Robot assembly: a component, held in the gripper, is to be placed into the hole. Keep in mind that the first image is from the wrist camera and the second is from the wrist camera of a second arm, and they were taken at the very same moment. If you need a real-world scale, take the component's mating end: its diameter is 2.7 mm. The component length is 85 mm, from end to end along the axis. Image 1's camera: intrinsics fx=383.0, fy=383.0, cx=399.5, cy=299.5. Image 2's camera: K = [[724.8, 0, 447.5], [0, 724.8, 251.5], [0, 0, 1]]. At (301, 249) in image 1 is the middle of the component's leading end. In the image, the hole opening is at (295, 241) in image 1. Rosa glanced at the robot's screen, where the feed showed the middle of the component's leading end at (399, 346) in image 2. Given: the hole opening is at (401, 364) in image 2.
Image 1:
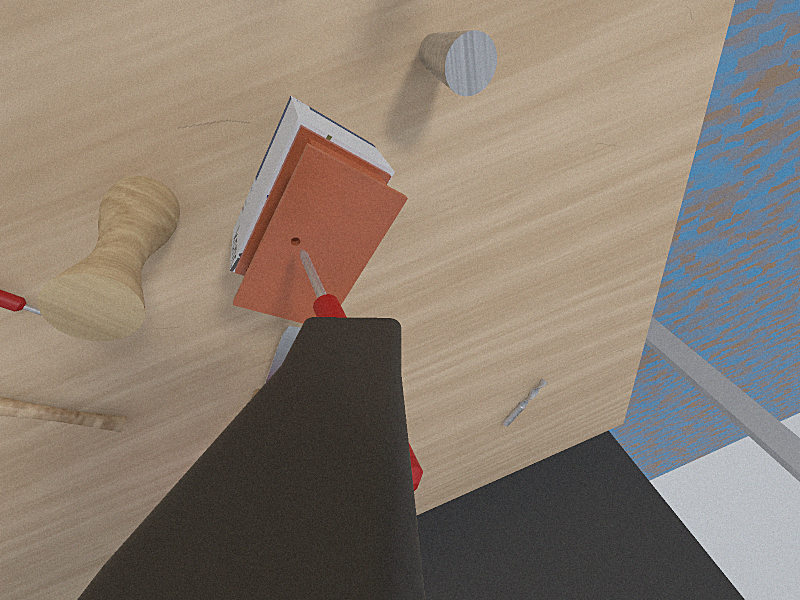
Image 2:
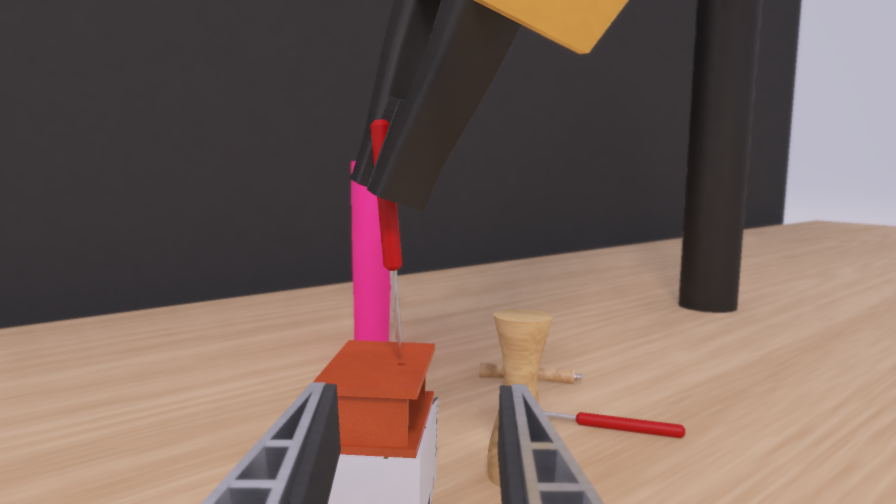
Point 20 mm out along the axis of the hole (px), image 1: (301, 273)
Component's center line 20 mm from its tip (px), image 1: (315, 281)
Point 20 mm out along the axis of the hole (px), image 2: (402, 313)
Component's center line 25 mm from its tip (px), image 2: (394, 283)
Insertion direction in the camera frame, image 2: [-0.02, 0.99, 0.13]
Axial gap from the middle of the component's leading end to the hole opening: 7.2 mm
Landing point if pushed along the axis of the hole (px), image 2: (399, 365)
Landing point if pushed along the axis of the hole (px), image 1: (299, 238)
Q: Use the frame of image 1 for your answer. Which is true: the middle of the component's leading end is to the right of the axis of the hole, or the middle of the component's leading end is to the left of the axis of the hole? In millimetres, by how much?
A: Right, 1.4 mm
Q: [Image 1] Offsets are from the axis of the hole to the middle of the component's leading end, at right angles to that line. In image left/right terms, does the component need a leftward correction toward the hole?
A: Yes
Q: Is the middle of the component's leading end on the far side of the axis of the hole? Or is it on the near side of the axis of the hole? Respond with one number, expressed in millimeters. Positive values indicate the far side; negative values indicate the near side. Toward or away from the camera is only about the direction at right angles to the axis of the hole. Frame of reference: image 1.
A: -1.0
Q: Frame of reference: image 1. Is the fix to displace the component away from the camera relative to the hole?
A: Yes
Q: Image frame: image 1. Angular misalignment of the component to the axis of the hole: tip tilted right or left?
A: Left
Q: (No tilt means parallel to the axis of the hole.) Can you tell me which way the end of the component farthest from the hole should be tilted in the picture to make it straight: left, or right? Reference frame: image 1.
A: Left
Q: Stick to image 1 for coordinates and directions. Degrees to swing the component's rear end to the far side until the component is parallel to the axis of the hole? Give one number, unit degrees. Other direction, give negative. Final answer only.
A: 1
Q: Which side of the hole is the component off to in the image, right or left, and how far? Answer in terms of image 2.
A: Left, 0.8 mm
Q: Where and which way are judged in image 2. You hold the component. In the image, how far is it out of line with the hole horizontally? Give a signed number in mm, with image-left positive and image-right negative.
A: +0.8 mm
